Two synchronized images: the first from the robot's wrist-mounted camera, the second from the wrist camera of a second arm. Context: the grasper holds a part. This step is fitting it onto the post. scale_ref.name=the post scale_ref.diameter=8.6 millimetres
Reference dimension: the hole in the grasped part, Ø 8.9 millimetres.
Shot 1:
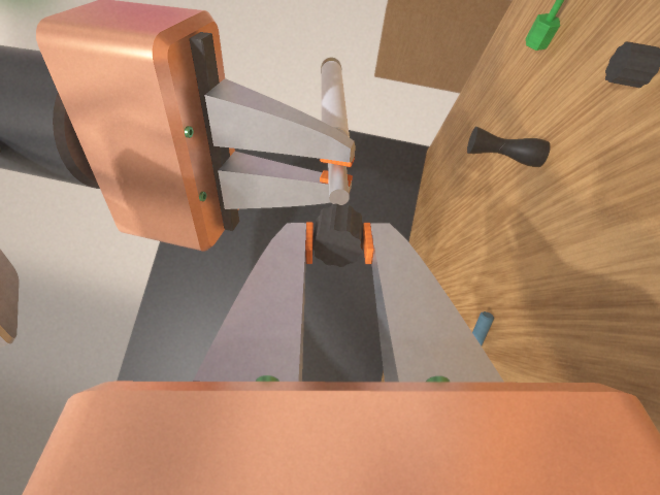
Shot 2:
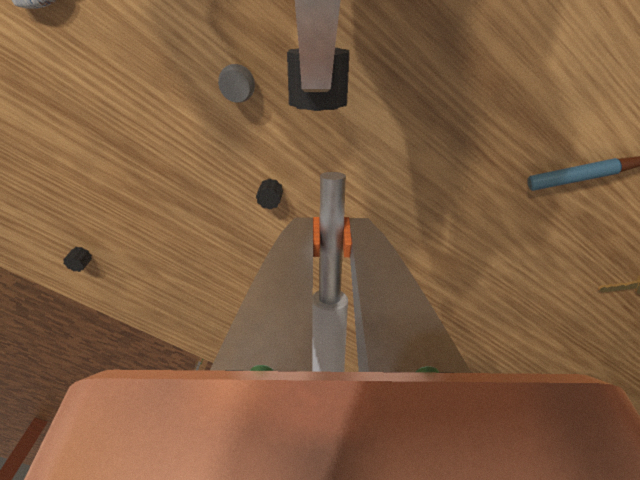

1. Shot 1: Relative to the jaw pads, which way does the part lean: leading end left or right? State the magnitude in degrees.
6° right
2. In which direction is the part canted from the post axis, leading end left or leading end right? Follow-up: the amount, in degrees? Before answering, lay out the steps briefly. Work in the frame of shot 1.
Leading end at (339, 222)
10 mm back along its center line: (337, 240)
If it were straight, that would be at (340, 241)
The difference has a component of 3.0 px left
At about 2.84 px/mm, that's 3.0 / 2.84 = 1.1 mm
Its tail end leans asin(1.1 / 10) = 6° that way, so its leading end points right
Final answer: 6° right
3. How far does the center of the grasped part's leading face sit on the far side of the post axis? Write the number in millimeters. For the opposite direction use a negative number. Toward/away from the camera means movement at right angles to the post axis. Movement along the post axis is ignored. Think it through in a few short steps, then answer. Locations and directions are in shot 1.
Shot 1: leading end at (339, 222), post at (339, 197)
Shot 2: leading end at (318, 103), post at (332, 175)
Let g be the gap along the axis, d the offset away from shot 1's camera, and s the offset to the right in shot 1
s ≈ -0.4 mm
In shot 1 it looks 9.4 mm out along the axis: 0.59 g + 0.81 d = 9.4
In shot 2 it looks 21.5 mm out along the axis: 0.95 g + 0.05 d + 0.3 s = 21.5
Solving: g = 23.0 mm, d = -5.2 mm
Final answer: -5.2
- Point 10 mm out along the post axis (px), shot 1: (340, 212)
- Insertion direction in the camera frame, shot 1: [0.00, -0.69, 0.73]
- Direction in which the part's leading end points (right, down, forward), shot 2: [0.00, 0.83, 0.55]
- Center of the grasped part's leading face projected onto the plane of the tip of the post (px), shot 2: (317, 176)
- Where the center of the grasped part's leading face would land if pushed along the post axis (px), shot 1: (337, 187)
